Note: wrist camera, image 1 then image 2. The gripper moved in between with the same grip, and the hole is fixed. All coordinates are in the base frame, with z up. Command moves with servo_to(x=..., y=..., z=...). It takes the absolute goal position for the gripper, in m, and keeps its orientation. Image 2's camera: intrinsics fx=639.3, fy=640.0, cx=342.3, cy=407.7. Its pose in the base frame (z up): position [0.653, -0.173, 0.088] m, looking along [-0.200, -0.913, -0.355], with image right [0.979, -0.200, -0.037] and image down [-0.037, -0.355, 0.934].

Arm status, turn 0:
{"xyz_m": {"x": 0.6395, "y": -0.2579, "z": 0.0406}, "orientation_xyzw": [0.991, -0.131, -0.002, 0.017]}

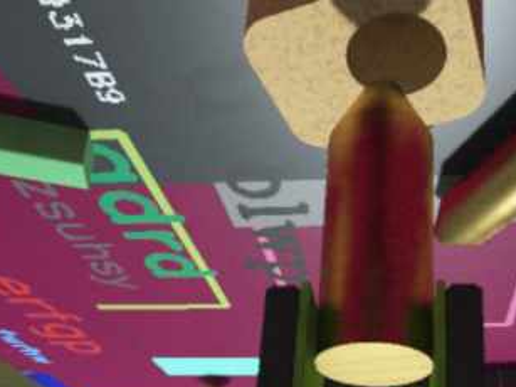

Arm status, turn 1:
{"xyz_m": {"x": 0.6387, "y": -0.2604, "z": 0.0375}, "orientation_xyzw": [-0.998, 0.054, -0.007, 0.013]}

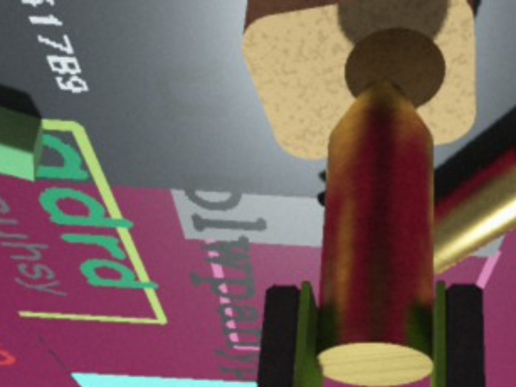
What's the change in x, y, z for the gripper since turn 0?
{"x": -0.0008, "y": -0.0025, "z": -0.0031}
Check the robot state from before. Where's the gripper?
{"x": 0.6387, "y": -0.2604, "z": 0.0375}
